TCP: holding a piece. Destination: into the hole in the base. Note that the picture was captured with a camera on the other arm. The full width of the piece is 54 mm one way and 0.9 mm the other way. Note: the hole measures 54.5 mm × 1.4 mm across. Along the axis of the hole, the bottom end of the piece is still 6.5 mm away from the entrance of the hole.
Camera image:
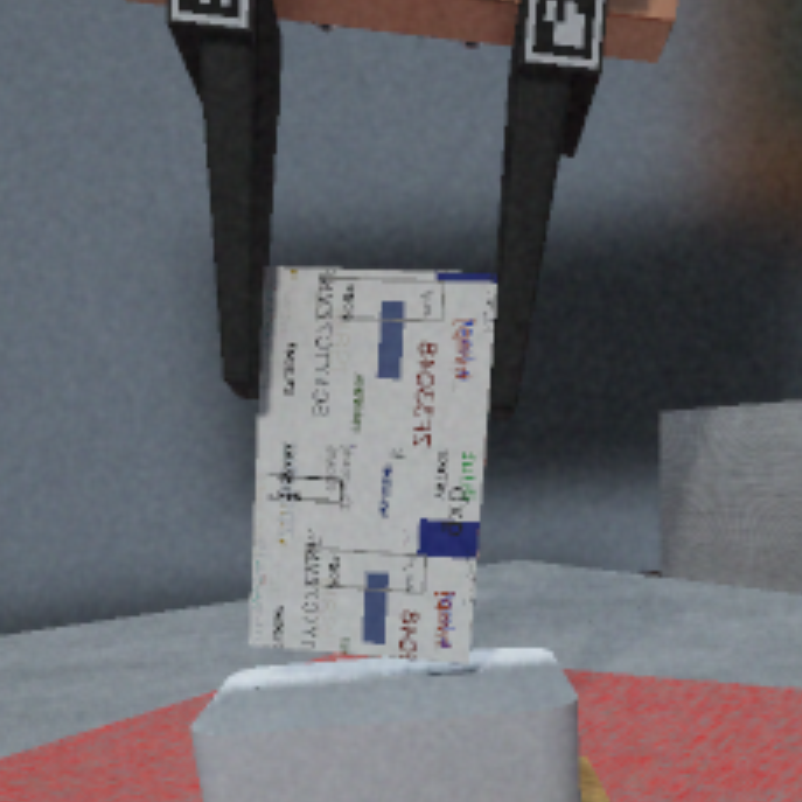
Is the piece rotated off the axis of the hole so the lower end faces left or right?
left
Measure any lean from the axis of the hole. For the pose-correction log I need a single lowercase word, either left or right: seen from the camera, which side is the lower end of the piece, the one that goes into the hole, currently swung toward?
left
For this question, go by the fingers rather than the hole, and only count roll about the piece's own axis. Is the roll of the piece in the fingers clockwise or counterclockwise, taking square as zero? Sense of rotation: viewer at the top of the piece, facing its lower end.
clockwise
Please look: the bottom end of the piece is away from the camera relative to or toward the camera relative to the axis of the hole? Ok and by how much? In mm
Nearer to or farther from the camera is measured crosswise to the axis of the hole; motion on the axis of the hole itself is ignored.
Hard to tell from this view: somewhere between 7.0 mm toward and 9.0 mm away. I'd look again from closer, or from another side.
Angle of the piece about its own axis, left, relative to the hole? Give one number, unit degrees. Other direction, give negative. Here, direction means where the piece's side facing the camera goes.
+12
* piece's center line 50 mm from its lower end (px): (370, 437)
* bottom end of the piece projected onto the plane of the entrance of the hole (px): (360, 681)
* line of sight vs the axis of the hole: 77°
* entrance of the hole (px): (370, 679)
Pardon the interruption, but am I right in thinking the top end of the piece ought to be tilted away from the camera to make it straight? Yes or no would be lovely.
No
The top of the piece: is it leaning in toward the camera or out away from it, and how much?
Out away from the camera, 9 degrees
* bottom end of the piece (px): (357, 654)
